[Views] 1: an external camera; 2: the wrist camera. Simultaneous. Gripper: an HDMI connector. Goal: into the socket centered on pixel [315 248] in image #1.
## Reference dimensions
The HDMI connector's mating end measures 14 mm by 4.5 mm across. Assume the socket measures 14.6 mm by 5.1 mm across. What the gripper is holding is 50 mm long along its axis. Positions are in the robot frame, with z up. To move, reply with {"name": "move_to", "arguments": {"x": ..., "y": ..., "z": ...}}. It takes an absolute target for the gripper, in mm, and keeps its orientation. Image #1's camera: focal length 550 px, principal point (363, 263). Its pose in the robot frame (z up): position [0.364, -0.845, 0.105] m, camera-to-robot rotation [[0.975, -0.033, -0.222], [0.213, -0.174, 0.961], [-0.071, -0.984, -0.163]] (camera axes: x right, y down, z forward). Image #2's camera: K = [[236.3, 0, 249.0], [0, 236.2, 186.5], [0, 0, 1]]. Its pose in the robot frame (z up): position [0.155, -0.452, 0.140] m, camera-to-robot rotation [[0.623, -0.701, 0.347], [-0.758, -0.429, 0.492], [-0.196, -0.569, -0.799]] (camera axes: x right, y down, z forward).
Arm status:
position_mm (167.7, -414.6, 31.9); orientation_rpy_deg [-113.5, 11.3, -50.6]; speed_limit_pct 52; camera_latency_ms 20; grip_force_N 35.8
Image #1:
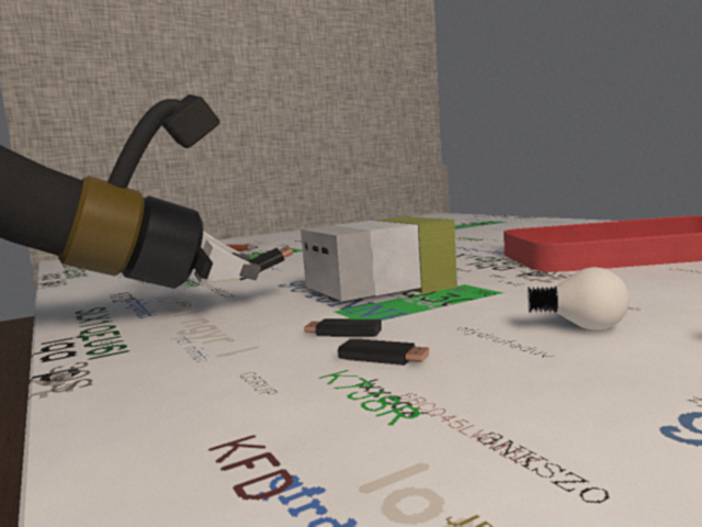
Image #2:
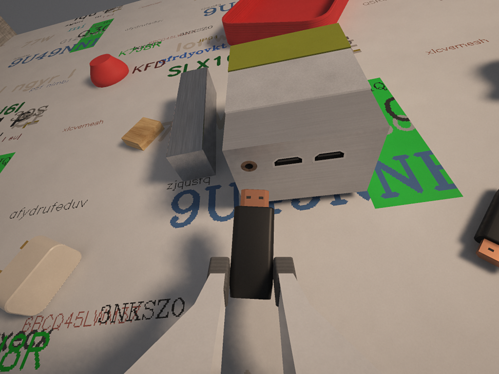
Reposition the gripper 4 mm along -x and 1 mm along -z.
{"name": "move_to", "arguments": {"x": 163.7, "y": -414.6, "z": 30.9}}
